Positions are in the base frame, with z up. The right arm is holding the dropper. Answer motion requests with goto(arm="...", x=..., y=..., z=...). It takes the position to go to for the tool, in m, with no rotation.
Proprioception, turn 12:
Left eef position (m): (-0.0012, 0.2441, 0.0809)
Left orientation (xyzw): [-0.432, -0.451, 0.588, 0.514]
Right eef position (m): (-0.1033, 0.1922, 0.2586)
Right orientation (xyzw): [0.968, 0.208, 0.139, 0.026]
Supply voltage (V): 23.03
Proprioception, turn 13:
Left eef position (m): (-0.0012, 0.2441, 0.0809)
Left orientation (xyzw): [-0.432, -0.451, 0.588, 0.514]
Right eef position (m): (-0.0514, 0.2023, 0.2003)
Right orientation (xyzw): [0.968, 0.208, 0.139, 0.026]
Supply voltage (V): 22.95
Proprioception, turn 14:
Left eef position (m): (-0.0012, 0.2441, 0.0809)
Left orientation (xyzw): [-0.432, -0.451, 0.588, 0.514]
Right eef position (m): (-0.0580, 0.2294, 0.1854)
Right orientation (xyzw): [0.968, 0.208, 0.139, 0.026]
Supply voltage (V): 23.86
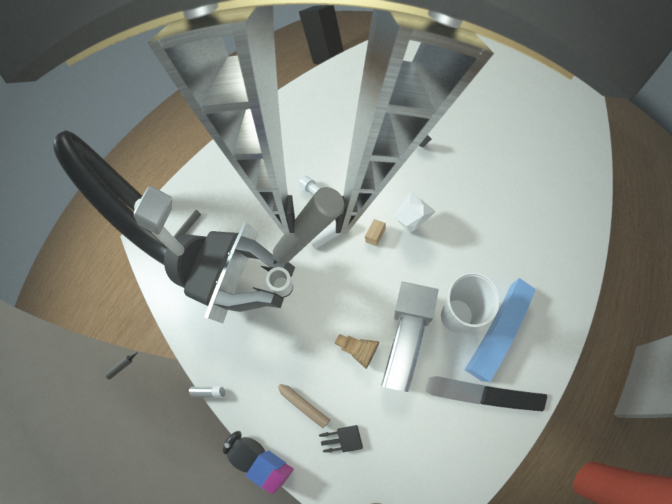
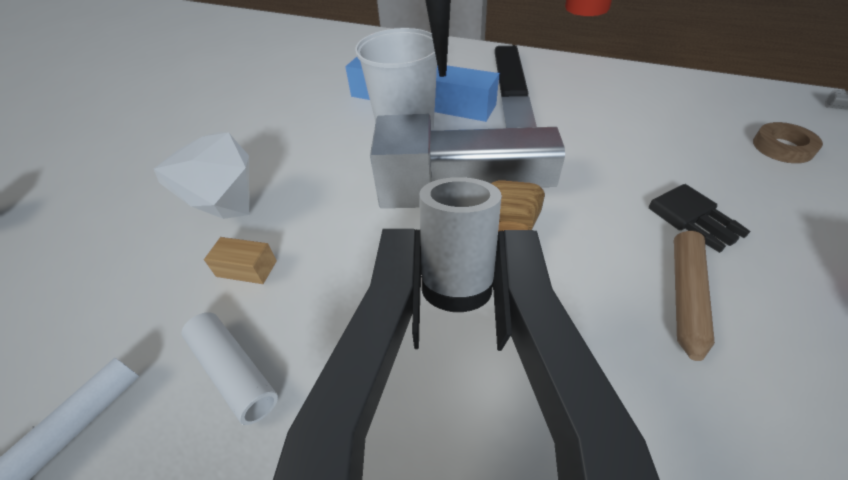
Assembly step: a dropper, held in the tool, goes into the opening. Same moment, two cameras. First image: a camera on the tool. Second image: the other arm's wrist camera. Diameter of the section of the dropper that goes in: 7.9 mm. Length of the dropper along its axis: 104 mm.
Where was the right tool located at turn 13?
(-0.0514, 0.2023, 0.2003)
